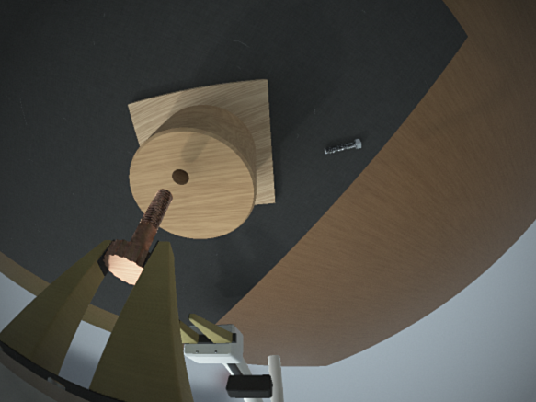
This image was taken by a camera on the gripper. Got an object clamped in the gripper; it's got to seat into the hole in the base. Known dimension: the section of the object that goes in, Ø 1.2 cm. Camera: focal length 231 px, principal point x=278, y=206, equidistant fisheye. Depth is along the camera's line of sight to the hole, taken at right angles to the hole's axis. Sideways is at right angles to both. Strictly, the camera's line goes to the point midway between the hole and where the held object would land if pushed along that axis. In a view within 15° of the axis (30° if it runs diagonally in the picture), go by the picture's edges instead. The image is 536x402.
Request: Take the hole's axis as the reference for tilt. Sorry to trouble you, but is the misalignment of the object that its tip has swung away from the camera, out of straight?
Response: No
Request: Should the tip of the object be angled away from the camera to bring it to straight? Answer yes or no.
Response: yes
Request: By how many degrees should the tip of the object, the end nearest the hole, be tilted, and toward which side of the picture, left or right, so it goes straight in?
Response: 2° to the left
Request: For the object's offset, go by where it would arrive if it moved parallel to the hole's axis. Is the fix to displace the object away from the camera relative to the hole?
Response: No
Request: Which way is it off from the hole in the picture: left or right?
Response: Left
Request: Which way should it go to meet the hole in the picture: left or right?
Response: Right
